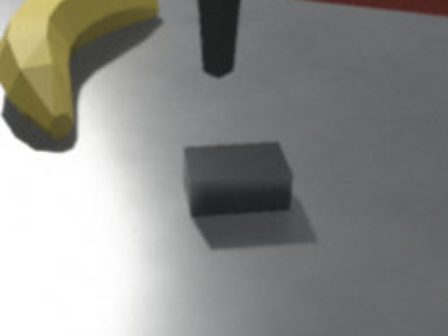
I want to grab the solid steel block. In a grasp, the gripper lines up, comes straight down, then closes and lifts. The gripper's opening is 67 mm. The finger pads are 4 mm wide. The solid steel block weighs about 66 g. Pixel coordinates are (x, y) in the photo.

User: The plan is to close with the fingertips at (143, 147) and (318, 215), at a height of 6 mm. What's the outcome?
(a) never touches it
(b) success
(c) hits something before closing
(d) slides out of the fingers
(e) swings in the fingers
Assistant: b
